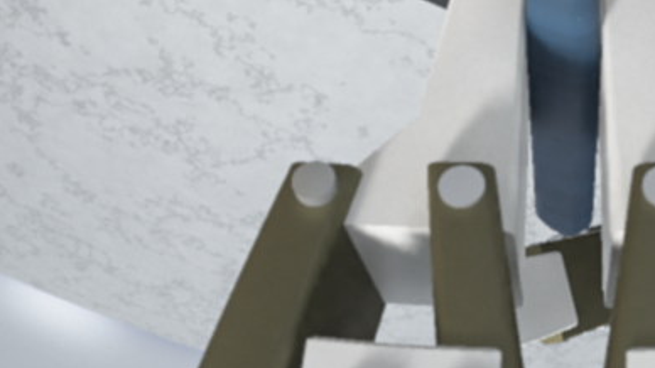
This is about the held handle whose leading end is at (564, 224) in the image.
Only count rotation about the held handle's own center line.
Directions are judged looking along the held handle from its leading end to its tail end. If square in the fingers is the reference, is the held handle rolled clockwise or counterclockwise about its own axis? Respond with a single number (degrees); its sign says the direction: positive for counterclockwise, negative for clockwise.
26
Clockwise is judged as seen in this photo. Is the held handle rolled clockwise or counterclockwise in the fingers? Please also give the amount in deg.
Clockwise, 26 deg
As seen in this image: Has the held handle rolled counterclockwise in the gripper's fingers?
No
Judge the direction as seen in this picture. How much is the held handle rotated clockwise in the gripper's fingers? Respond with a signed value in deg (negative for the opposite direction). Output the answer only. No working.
26
